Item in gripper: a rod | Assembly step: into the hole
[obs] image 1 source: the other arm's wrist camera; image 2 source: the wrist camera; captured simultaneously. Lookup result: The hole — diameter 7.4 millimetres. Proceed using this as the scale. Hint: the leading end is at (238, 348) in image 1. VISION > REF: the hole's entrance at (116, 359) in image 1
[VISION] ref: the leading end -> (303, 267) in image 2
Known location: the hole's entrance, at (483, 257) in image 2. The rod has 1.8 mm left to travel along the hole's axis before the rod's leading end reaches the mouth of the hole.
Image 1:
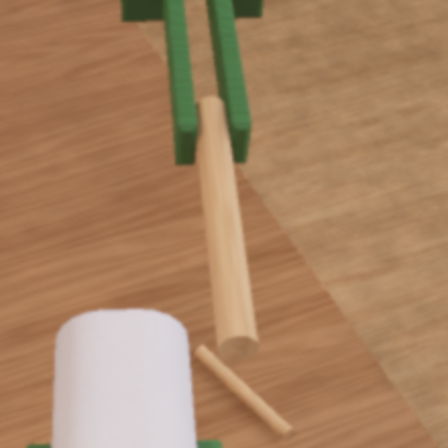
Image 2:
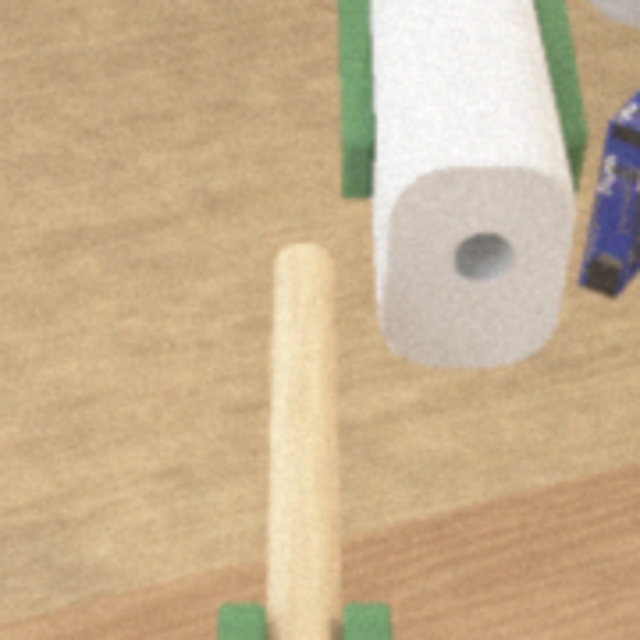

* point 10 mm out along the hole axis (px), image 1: (115, 317)
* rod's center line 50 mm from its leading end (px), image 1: (215, 166)
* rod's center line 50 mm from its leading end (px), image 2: (304, 576)
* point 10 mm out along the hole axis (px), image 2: (490, 309)
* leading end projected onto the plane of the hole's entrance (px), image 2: (303, 258)
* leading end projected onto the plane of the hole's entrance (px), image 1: (239, 356)

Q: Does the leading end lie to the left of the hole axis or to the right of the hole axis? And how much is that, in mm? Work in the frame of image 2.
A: left, 21.7 mm

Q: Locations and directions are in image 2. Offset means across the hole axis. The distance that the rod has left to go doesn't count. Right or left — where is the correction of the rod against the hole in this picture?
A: Right

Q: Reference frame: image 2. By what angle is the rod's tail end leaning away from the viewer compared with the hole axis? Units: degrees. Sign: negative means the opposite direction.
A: 0

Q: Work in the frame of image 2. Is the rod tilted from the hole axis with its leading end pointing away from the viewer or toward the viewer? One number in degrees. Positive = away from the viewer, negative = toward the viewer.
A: 0
